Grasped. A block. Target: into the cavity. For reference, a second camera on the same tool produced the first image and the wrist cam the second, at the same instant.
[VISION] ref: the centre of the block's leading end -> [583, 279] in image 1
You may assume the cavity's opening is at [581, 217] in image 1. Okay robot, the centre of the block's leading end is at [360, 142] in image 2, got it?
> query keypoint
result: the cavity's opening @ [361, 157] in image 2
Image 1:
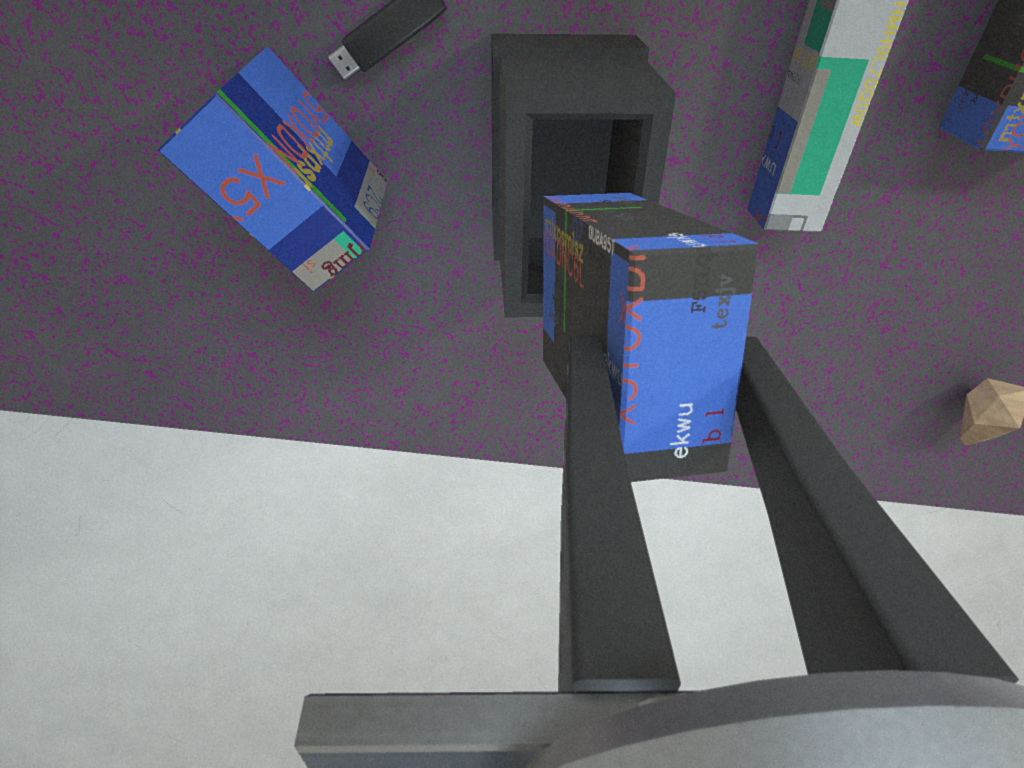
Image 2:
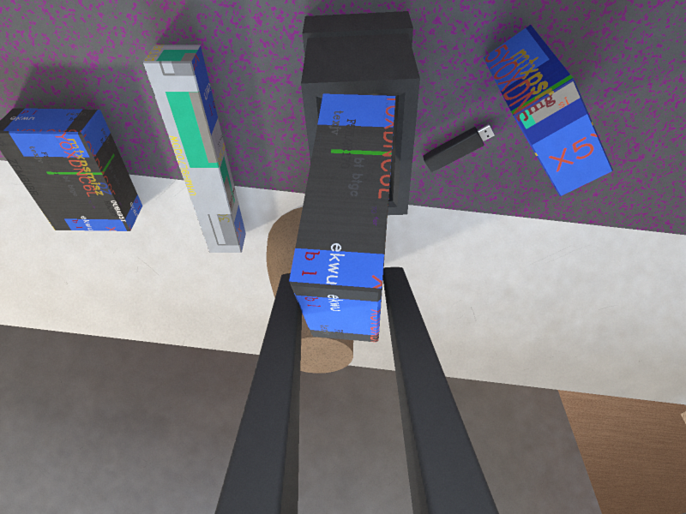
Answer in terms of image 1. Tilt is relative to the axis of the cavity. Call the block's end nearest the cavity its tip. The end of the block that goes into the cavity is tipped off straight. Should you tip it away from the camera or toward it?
toward
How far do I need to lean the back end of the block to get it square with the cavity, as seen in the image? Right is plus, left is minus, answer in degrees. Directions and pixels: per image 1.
-11°
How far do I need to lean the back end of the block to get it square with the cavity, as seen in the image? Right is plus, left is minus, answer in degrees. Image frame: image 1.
-11°
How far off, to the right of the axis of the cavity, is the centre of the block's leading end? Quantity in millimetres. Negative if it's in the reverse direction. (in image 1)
-4
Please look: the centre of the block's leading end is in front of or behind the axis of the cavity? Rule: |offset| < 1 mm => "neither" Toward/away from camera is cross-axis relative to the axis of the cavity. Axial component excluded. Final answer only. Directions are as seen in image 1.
behind
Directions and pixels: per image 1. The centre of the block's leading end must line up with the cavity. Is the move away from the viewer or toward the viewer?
toward
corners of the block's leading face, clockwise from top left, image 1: [546, 198], [625, 195], [617, 350], [545, 356]
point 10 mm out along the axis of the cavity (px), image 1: [586, 232]
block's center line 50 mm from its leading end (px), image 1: [647, 338]
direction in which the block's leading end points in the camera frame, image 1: [-0.18, -0.40, 0.90]
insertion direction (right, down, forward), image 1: [-0.06, -0.62, 0.78]
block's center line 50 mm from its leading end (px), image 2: [347, 261]
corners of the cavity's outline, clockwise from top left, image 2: [321, 101], [399, 97], [393, 203], [330, 205]
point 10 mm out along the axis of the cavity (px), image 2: [362, 172]
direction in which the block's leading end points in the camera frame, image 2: [0.11, -0.89, 0.45]
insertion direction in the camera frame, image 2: [0.00, -0.74, 0.67]
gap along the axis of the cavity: 10 mm
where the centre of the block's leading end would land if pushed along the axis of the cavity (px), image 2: [360, 127]
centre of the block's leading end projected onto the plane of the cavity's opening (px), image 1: [578, 262]
